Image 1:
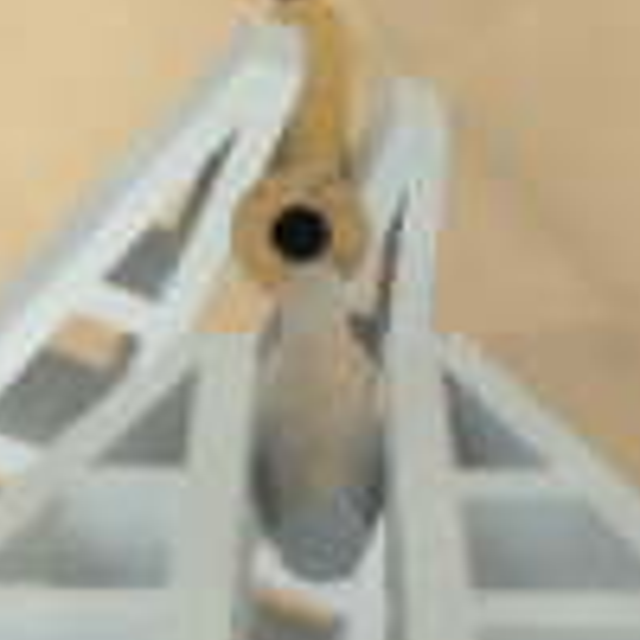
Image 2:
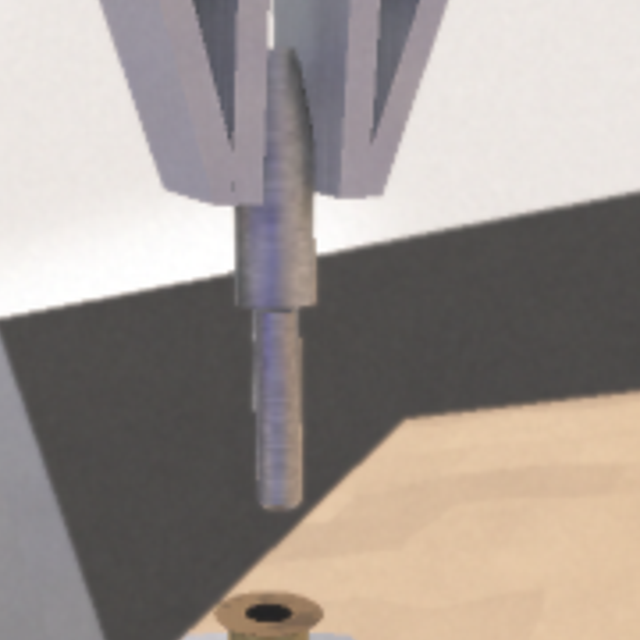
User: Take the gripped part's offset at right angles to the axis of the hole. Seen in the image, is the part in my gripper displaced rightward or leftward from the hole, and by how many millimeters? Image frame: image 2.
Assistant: Rightward, 1.0 mm
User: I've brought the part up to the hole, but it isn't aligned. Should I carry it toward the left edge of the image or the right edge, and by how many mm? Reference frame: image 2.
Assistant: The left edge, 1.0 mm
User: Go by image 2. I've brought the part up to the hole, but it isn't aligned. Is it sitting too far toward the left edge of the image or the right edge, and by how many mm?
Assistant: The right edge, 1.0 mm
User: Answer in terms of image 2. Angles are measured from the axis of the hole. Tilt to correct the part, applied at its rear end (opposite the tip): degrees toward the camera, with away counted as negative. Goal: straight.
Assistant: 4°
